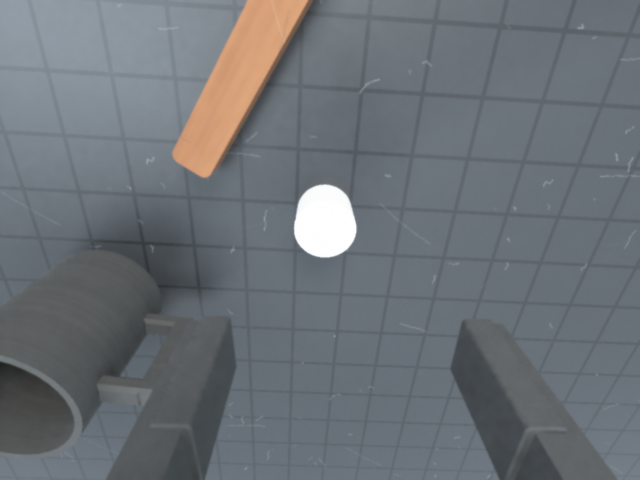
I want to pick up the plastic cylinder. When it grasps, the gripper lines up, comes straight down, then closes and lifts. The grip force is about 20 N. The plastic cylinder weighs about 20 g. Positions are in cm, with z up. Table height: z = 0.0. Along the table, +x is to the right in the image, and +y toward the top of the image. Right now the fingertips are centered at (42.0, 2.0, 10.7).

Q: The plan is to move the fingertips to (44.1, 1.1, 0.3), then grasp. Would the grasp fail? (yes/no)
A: yes
